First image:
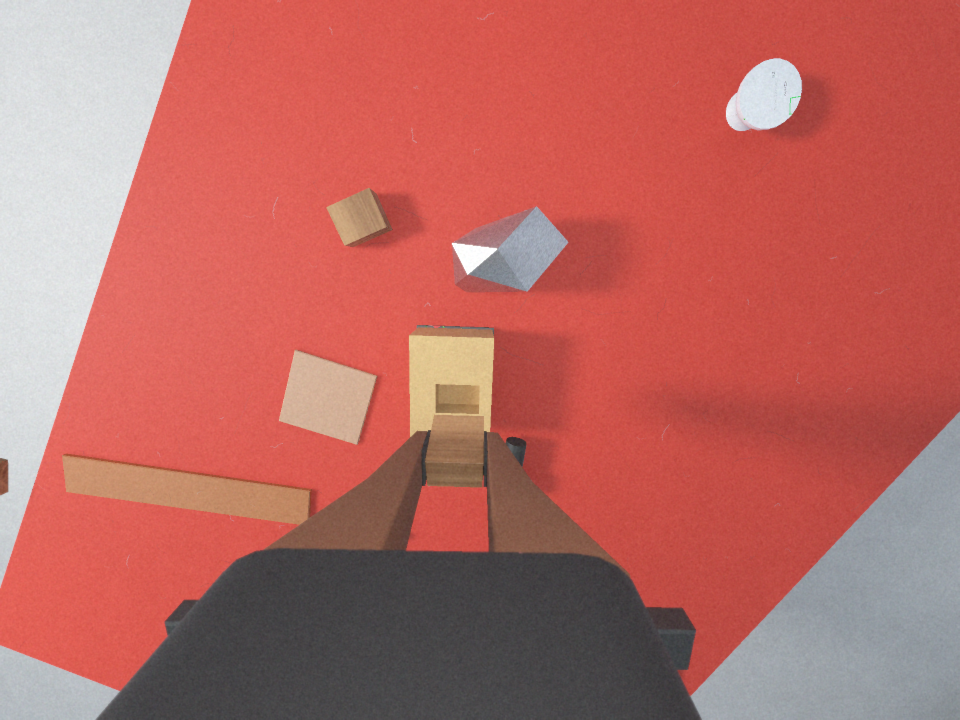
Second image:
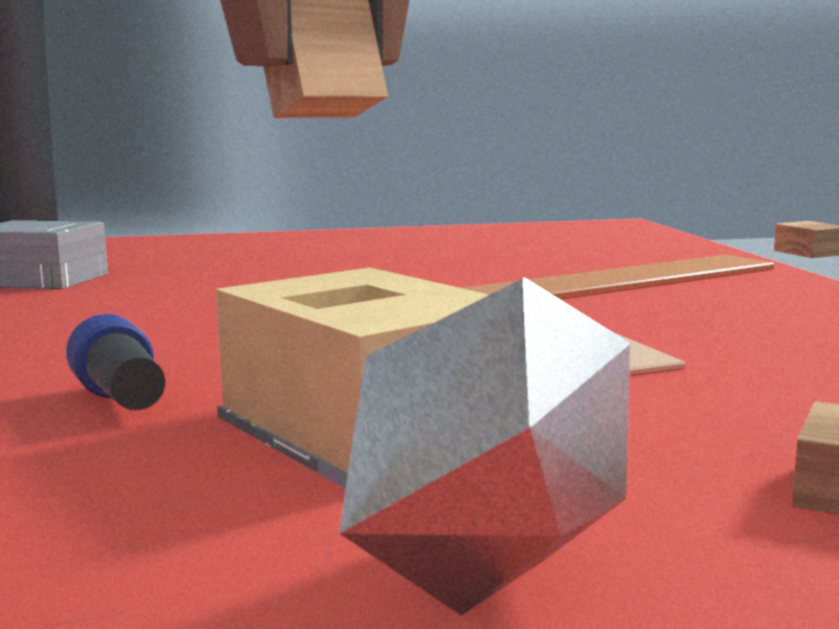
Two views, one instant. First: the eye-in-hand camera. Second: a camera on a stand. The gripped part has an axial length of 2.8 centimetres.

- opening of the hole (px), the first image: (457,399)
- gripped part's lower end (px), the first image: (459,427)
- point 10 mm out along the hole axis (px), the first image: (456,405)
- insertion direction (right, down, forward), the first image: [0.00, -0.23, 0.97]
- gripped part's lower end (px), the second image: (331,107)
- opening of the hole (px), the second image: (343,296)
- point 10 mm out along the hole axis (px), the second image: (342,256)
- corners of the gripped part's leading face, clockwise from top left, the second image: (273,118), (304,96), (388,97), (355,117)
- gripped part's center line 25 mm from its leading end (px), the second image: (310,5)
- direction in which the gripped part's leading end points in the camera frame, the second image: [0.20, 0.98, -0.06]
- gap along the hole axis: 46 mm
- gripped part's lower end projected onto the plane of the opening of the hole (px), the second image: (337,299)
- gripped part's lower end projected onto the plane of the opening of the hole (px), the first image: (463,395)
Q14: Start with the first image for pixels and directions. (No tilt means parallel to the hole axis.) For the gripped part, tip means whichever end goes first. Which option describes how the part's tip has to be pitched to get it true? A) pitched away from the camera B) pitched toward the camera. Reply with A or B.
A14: A
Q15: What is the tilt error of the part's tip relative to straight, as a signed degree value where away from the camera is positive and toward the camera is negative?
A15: -19°
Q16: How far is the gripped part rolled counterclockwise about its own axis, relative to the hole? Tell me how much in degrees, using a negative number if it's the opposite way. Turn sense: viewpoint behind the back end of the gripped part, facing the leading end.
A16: 1
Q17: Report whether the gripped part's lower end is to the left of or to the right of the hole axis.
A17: right
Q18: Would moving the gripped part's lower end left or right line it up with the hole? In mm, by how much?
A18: left, 3 mm
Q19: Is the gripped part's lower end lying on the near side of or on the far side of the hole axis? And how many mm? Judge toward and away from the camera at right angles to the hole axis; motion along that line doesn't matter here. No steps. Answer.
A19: near side, 3 mm
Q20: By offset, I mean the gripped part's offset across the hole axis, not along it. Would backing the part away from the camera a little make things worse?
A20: No
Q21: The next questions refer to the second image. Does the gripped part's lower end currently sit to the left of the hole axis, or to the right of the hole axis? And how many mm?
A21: left, 1 mm
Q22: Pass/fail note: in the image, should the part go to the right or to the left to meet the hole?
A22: To the right
